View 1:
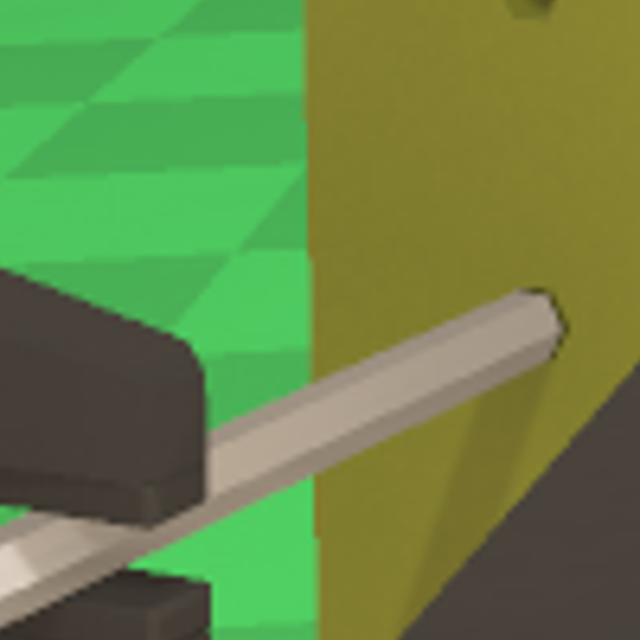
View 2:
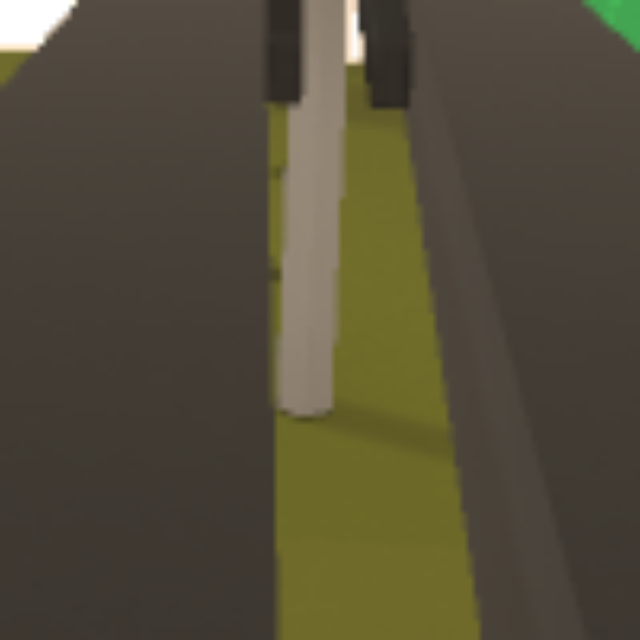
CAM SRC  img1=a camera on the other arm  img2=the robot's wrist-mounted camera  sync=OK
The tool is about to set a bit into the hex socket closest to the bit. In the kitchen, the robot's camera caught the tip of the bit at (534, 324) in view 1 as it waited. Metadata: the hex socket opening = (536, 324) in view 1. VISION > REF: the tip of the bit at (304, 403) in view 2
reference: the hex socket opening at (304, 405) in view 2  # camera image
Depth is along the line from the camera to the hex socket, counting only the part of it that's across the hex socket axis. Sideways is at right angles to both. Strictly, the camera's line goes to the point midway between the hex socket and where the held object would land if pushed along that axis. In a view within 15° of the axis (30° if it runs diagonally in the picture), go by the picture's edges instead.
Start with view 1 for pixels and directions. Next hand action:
It's lined up and straight, so push it straight in.
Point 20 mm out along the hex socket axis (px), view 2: (315, 151)
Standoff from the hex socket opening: 0.2 mm
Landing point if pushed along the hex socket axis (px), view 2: (304, 405)
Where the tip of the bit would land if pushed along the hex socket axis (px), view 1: (536, 323)
